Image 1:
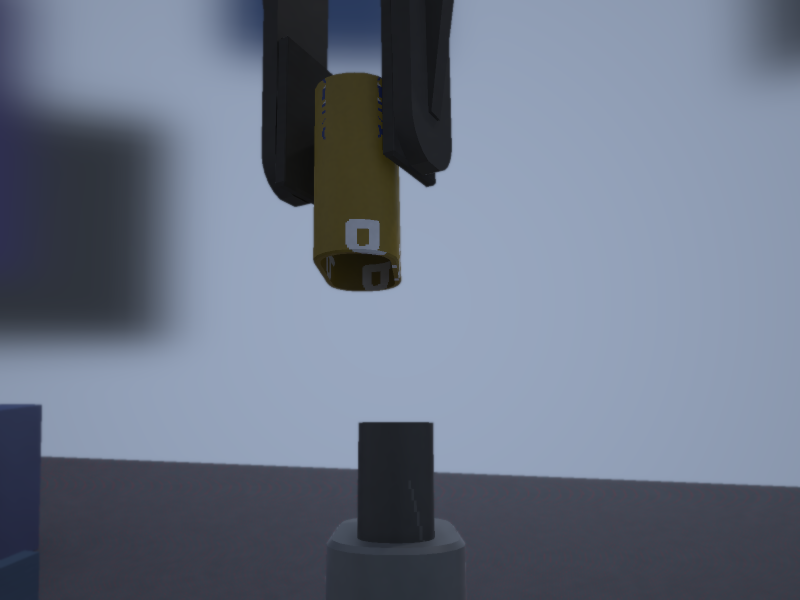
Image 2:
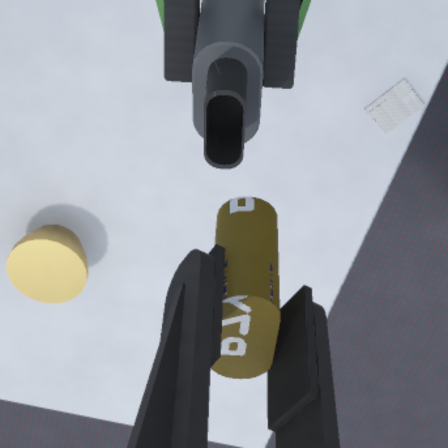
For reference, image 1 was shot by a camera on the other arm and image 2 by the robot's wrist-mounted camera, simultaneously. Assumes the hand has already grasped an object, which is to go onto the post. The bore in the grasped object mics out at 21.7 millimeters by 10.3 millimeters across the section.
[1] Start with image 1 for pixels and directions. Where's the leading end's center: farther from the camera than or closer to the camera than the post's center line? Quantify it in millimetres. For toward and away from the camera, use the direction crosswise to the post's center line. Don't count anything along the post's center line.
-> 10.8 mm farther
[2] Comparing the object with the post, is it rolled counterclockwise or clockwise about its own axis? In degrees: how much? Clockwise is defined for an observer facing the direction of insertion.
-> 3° clockwise
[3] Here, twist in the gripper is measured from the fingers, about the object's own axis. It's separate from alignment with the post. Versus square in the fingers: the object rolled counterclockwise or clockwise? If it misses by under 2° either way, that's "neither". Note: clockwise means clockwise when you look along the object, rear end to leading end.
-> counterclockwise
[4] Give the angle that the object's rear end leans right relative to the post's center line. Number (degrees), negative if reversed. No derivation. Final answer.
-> -1
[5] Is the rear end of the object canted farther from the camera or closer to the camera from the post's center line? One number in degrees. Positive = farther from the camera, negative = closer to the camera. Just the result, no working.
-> 0
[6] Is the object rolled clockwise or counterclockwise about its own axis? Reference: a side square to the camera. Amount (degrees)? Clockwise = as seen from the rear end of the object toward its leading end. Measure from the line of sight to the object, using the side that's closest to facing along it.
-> 6° clockwise
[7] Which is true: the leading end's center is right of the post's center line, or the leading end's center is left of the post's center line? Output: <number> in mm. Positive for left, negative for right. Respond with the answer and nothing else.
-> 5.2
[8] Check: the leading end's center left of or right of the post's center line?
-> left
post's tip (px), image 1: [395, 423]
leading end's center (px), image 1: [360, 274]
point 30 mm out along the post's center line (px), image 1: [395, 205]
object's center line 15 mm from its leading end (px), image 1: [359, 183]
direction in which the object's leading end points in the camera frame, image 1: [0.02, 0.98, -0.22]
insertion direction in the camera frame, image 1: [0.00, 0.98, -0.22]
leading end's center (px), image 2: [244, 240]
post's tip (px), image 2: [224, 131]
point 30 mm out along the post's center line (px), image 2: [217, 222]
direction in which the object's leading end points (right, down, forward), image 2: [-0.01, -0.74, 0.68]
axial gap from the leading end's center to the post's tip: 22.9 mm
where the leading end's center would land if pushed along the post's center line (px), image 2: [247, 172]
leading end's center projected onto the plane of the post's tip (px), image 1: [358, 425]
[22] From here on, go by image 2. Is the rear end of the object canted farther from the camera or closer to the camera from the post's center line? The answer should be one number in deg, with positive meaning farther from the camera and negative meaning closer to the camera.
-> 0
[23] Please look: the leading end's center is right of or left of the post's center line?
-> right
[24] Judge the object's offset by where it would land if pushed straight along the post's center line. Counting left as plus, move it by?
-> 5.7 mm
